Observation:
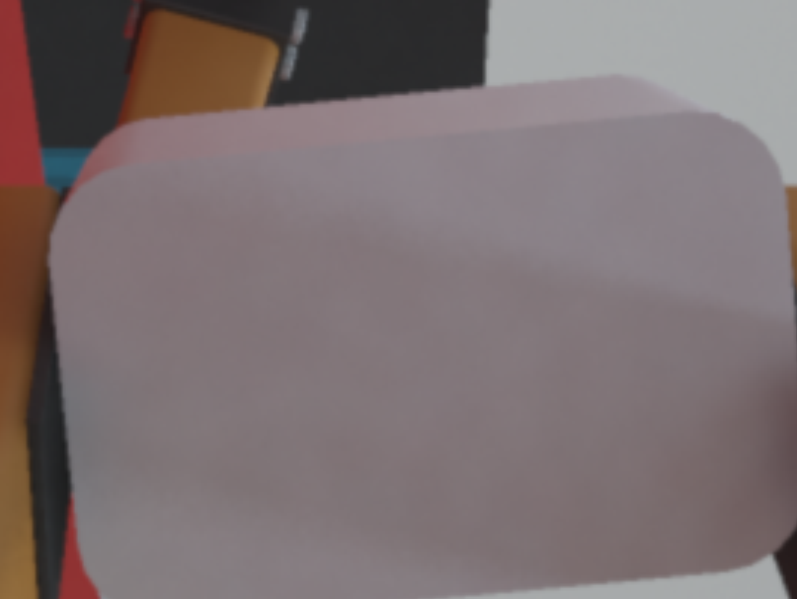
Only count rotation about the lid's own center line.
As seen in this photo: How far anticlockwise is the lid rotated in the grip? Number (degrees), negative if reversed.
5
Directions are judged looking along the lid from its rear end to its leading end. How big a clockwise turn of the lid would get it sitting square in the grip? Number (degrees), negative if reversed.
5
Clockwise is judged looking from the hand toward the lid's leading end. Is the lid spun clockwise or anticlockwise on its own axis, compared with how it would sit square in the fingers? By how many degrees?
Anticlockwise, 5°
